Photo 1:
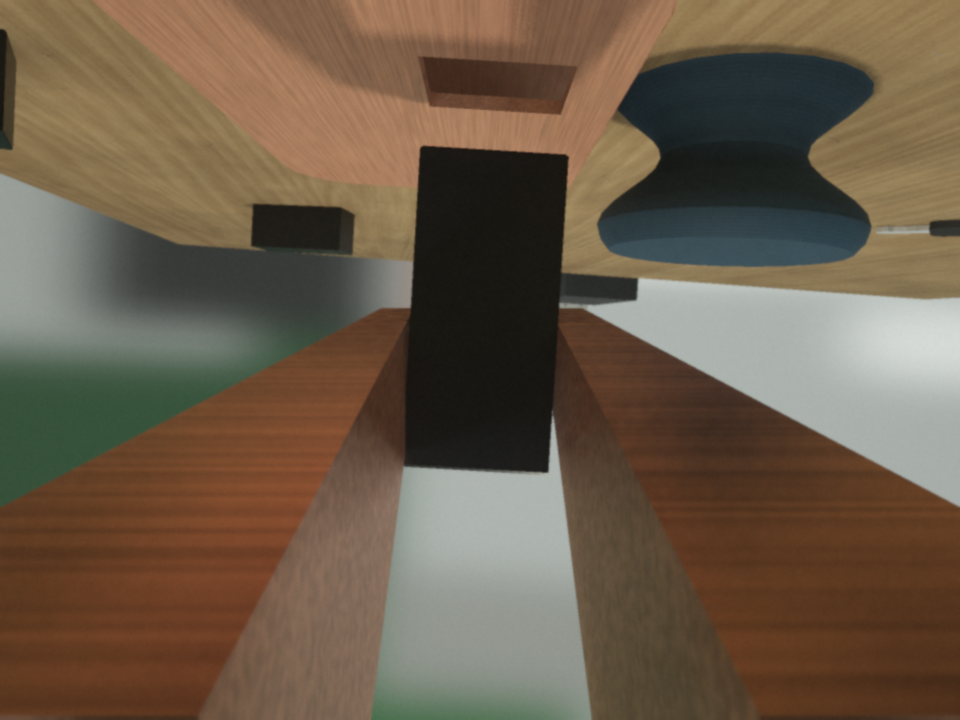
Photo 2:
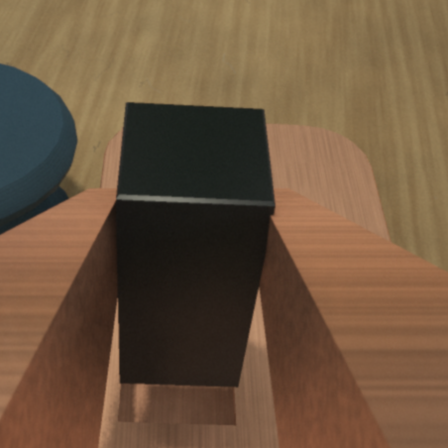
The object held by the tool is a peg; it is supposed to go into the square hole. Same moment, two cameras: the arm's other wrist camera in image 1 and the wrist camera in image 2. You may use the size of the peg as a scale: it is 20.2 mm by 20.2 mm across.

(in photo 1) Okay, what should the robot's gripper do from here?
It's lined up and straight, so guide it straight in.
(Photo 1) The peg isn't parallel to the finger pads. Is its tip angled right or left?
right
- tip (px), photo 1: (493, 166)
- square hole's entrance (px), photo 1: (496, 88)
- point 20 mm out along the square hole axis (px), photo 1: (487, 223)
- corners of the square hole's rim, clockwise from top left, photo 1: (417, 56), (578, 66), (560, 114), (429, 106)
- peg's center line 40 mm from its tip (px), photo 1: (477, 433)
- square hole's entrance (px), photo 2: (177, 372)
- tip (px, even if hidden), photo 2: (179, 337)
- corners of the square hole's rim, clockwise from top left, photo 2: (125, 325), (231, 329), (236, 425), (117, 421)
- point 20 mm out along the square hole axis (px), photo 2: (183, 308)
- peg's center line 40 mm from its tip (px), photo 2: (194, 170)
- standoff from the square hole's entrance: 11.5 mm
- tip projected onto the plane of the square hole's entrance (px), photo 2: (176, 372)
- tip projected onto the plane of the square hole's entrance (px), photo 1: (498, 88)
